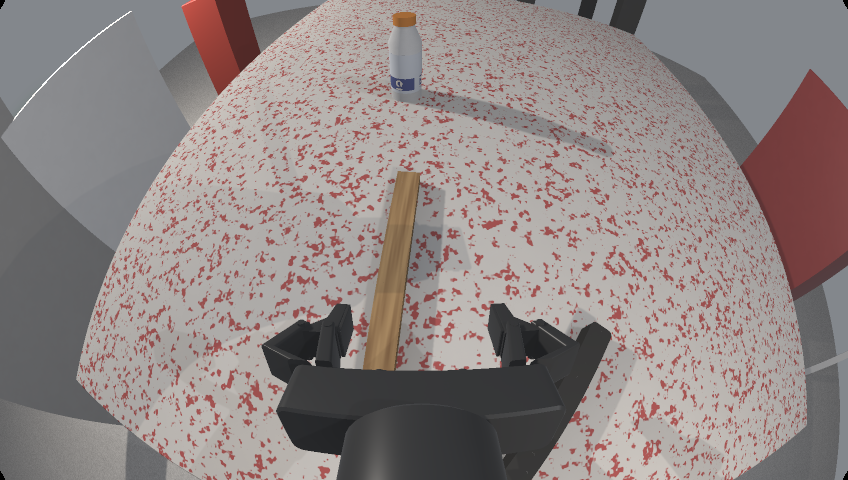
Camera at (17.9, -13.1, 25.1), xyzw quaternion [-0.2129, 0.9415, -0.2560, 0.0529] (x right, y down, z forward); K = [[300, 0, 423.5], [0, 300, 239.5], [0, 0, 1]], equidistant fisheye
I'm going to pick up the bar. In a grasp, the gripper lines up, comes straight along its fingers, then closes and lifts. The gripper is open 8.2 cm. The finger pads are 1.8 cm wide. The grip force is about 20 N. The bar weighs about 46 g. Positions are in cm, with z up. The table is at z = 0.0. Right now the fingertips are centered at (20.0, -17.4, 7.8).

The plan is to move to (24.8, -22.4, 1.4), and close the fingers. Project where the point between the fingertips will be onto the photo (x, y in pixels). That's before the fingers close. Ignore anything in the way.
(395, 265)

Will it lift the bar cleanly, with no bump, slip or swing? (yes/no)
yes

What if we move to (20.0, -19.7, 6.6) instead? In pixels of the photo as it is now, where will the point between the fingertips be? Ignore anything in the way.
(435, 292)

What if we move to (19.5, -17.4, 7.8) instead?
(428, 321)

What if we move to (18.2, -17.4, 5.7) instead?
(446, 338)

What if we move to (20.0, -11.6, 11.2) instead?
(364, 406)
